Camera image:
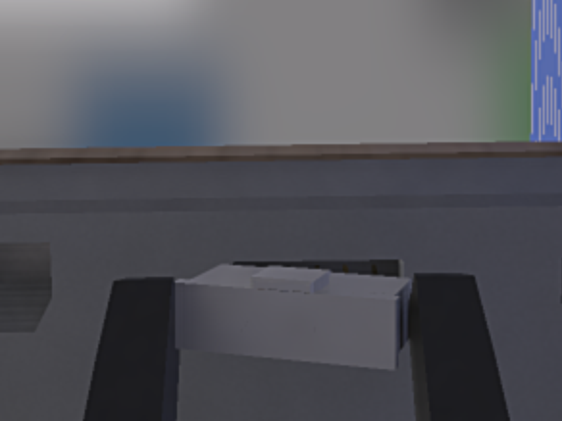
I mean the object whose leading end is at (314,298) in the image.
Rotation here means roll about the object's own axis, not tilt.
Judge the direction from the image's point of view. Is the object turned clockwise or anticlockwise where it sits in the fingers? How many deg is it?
clockwise, 2.0 degrees
